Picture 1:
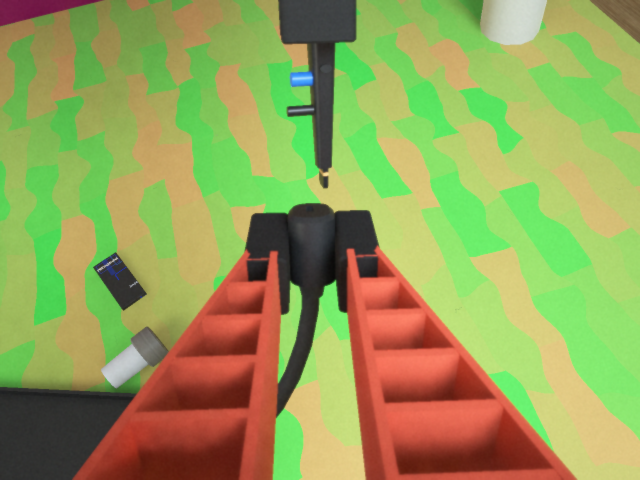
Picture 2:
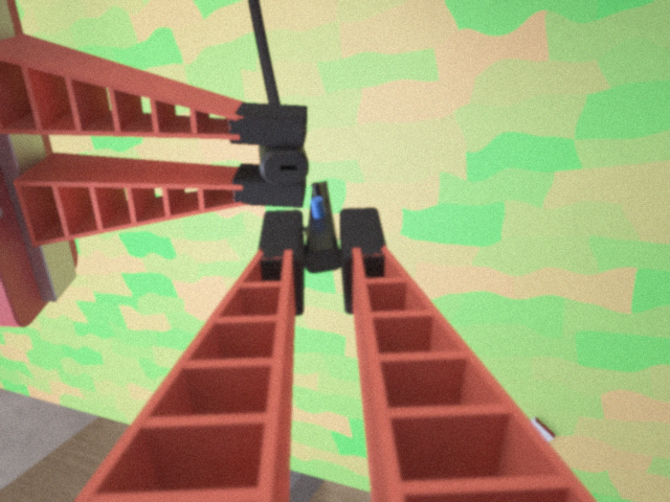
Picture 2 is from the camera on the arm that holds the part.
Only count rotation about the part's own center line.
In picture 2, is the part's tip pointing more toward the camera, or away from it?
Away
